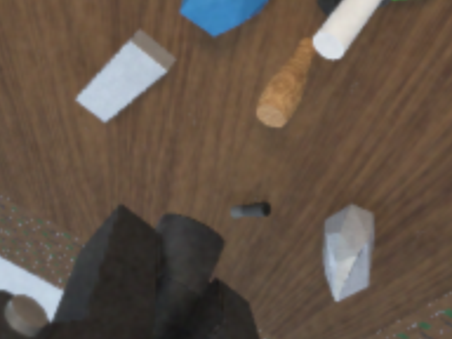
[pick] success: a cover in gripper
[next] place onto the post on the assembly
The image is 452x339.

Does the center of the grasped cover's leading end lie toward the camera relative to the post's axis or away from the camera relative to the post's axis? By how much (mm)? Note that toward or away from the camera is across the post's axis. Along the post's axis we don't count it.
0 mm
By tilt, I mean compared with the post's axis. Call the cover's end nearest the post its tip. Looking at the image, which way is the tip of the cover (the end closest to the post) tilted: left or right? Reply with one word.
left
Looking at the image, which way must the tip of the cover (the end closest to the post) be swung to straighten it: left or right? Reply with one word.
right
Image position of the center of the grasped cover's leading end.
x=193, y=230
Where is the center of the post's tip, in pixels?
x=328, y=46
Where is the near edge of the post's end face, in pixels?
x=335, y=36
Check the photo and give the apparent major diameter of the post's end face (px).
34 px
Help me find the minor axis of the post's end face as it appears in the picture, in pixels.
22 px
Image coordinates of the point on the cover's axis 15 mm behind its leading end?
x=164, y=292
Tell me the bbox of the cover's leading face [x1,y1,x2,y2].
[160, 212, 225, 247]
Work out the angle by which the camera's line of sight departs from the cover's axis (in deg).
73°
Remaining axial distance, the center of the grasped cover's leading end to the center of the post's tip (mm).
67 mm
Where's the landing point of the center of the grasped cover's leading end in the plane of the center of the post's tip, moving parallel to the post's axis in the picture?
x=329, y=46
